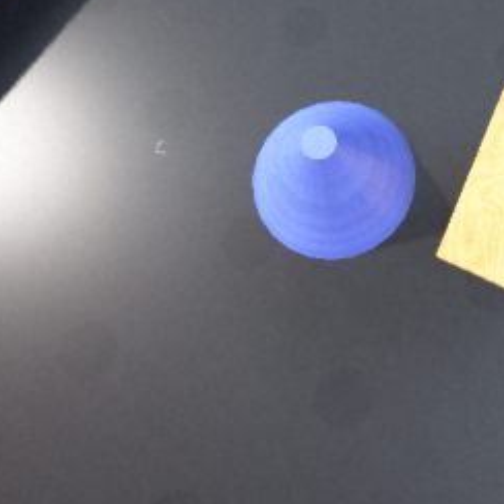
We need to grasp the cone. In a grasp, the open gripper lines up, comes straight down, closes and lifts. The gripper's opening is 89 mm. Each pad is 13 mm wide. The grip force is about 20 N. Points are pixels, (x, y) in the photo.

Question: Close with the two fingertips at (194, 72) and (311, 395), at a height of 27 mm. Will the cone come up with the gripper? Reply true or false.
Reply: false
